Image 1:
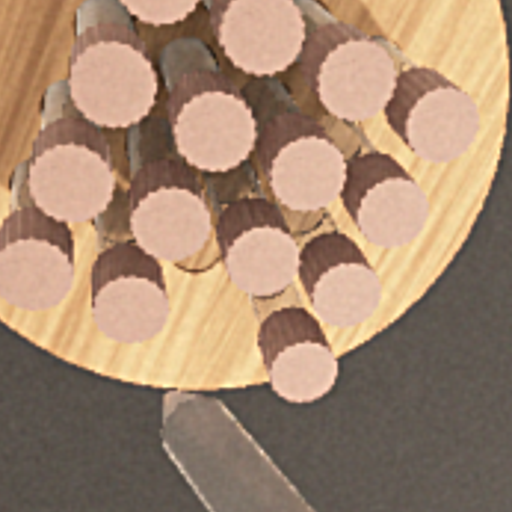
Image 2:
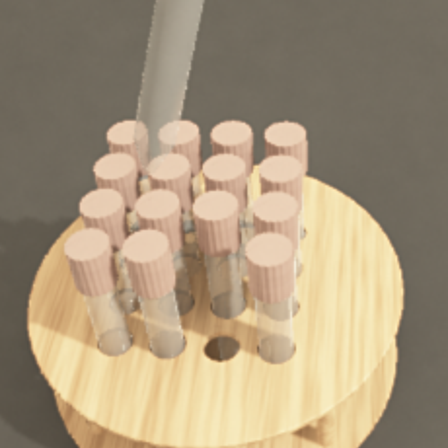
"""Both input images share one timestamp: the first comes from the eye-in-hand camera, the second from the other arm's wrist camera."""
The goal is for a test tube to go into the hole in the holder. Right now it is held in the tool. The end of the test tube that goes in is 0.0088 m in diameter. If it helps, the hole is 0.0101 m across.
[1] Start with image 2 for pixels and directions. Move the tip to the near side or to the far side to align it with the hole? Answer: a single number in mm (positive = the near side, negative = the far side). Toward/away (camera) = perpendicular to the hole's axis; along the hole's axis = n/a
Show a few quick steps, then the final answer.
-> Image 2: tip at (149,171), hole at (221,346)
Image 1: tip at (172,397), hole at (195,248)
Let g be the gap along the axis, d the offset away from image 2's camera, and s the offset to the right in image 2
s ≈ -9.7 mm
In image 2 it looks 39.1 mm out along the axis: 0.63 g + 0.78 d + 0.03 s = 39.1
In image 1 it looks 17.6 mm out along the axis: 0.4 g - 0.85 d + 0.34 s = 17.6
Solving: g = 58.7 mm, d = 3.1 mm
So: 3.1
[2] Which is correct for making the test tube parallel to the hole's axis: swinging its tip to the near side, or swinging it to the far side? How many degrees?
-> 3° to the far side
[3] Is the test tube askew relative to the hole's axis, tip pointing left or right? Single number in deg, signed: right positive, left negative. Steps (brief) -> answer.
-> Tip at (149,171)
30 mm back along its center line: (171,45)
If it were straight, that would be at (128,50)
The difference has a component of 43.2 px right
At about 5.2 px/mm, that's 43.2 / 5.2 = 8.3 mm
Its back end leans asin(8.3 / 30) = 16° that way, so its tip points left
So: -16
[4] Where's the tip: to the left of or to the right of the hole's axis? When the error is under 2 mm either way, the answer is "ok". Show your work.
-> Tip at (149,171), hole at (221,346)
Gap along the axis ≈ 58.7 mm
Pushed straight in, it lands at (183,344)
Its miss has a component of 36.9 px left
Scale that way ≈ 3.79 px/mm
Offset = 36.9 / 3.79 = 9.7 mm
So: left
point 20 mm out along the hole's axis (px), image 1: (208,295)
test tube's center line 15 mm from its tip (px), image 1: (219,458)
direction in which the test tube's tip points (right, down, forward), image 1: [-0.50, -0.45, 0.74]
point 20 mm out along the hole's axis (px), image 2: (213,295)
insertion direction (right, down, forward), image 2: [-0.01, 0.67, 0.74]
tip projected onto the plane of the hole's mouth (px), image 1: (144,226)
